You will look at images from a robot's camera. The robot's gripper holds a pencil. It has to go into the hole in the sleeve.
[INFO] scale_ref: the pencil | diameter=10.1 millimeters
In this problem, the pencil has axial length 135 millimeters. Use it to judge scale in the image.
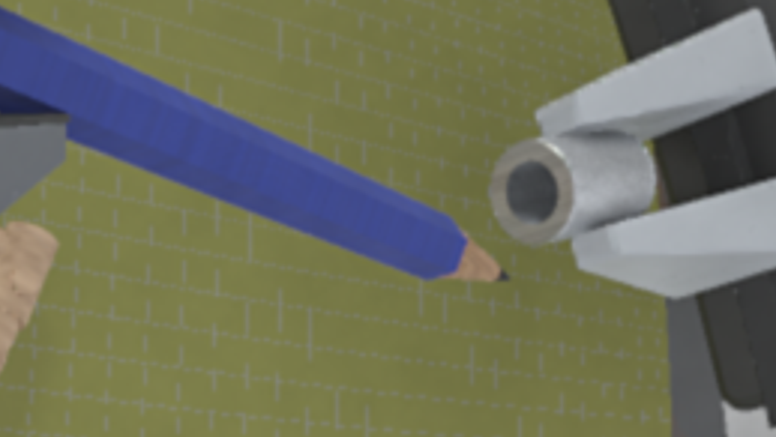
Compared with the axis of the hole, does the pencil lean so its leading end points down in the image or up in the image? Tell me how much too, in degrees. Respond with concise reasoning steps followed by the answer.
Leading end at (507, 278)
50 mm back along its center line: (342, 207)
If it were straight, that would be at (305, 325)
The difference has a component of 109.1 px up in the image
At about 7.34 px/mm, that's 109.1 / 7.34 = 14.9 mm
Its rear end leans asin(14.9 / 50) = 17° that way, so its leading end points down in the image
=> down, 17°
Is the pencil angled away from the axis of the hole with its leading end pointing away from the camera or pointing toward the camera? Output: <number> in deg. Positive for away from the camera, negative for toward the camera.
9
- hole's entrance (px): (531, 192)
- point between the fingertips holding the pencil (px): (16, 46)
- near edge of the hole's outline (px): (557, 186)
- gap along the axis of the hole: 8.9 mm
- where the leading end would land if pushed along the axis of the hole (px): (536, 271)
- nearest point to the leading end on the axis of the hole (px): (503, 197)
